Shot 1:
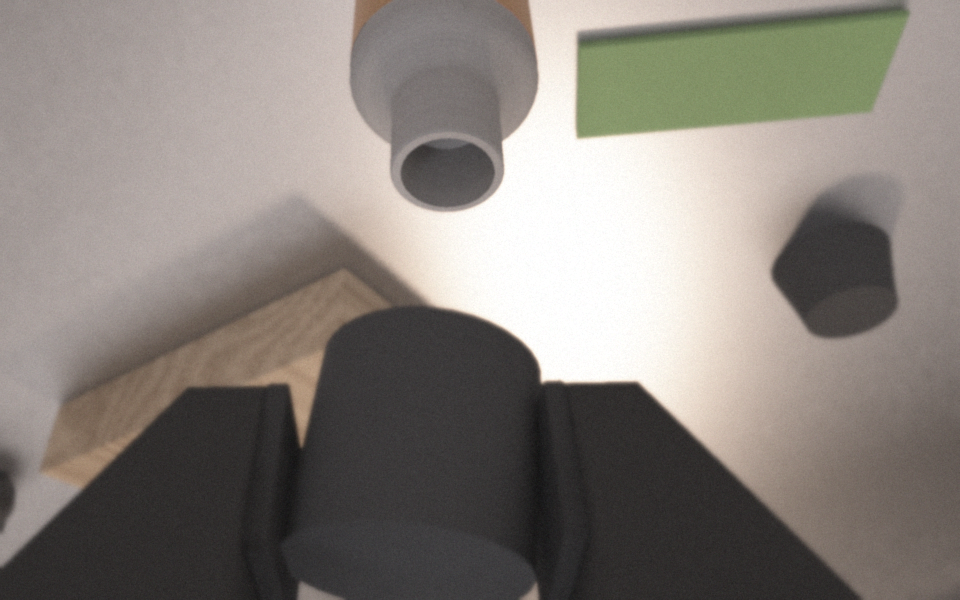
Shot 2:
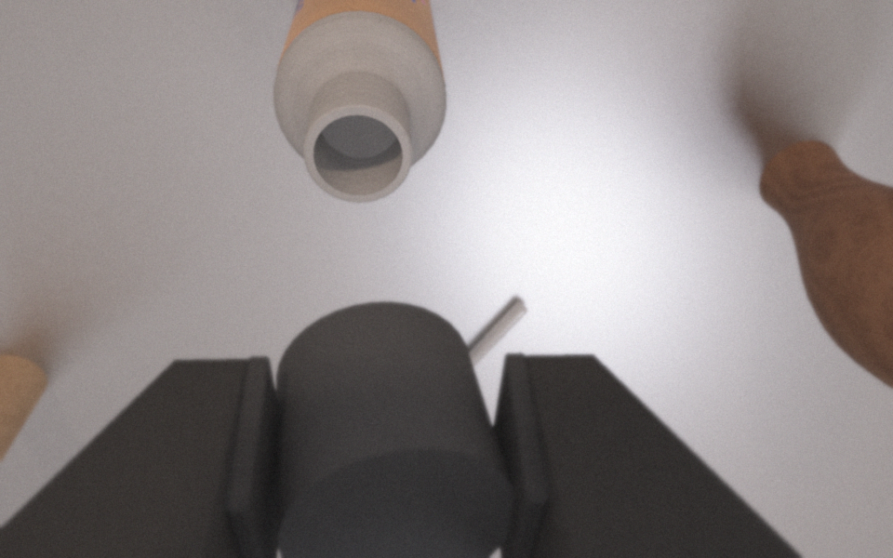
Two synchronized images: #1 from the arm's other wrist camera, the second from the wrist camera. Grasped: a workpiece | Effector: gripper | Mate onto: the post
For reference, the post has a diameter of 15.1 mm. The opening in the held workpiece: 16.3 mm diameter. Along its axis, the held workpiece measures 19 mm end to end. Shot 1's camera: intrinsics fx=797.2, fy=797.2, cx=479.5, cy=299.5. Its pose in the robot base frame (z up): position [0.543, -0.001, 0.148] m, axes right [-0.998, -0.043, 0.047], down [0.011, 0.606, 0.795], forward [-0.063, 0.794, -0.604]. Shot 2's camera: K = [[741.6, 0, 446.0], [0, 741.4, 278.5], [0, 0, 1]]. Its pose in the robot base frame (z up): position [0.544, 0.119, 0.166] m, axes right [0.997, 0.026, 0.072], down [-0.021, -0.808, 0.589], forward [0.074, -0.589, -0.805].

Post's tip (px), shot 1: (447, 174)
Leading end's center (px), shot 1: (433, 369)
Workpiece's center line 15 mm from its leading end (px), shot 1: (413, 520)
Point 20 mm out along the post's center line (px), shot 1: (451, 295)
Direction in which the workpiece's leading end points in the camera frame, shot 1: [0.07, -0.79, 0.61]
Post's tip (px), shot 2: (358, 156)
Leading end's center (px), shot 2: (374, 376)
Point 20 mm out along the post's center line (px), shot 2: (354, 234)
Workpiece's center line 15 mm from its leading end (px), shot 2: (393, 489)
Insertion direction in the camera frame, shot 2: [-0.07, -0.59, 0.80]
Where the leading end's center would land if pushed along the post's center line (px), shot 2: (376, 207)
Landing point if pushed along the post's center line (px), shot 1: (430, 124)
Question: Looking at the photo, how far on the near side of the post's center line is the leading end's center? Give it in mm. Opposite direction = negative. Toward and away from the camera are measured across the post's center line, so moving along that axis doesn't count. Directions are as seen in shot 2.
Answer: -8.1
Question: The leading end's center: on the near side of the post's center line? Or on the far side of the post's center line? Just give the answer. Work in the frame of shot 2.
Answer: Far side
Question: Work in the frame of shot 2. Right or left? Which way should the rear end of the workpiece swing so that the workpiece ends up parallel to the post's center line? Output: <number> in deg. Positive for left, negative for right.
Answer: 7
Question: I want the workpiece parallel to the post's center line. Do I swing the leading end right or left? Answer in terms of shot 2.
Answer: Right
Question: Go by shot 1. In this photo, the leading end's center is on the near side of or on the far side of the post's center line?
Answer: Near side
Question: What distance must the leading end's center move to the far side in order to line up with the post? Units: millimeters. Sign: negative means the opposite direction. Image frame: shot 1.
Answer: 8.3
